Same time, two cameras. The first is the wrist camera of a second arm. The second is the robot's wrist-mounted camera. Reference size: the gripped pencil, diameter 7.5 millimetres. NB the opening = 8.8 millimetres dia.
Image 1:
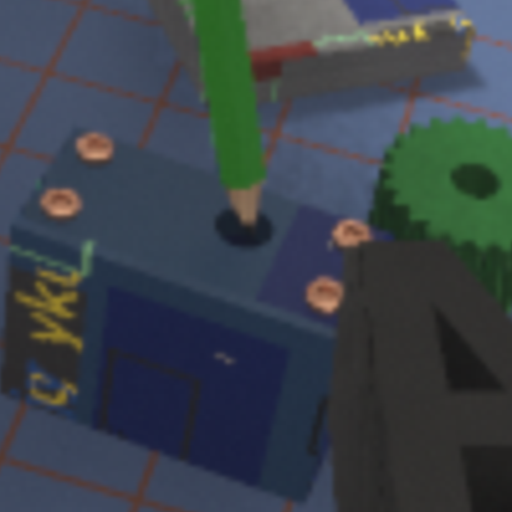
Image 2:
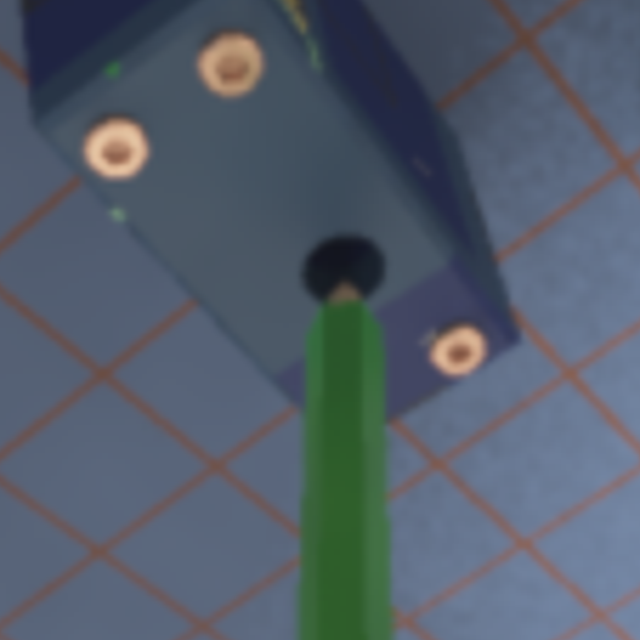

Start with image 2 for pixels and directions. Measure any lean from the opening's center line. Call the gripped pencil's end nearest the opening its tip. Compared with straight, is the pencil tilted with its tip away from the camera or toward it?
It's tilted with its tip away from the camera.

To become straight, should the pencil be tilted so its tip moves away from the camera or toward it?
It should be tilted so its tip moves toward the camera.

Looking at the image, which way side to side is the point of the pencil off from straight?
Right

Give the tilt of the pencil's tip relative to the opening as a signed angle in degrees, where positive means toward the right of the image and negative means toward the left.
+6°

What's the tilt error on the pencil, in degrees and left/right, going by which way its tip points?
6° right

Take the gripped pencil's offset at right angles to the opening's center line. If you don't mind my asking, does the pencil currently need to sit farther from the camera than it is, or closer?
closer
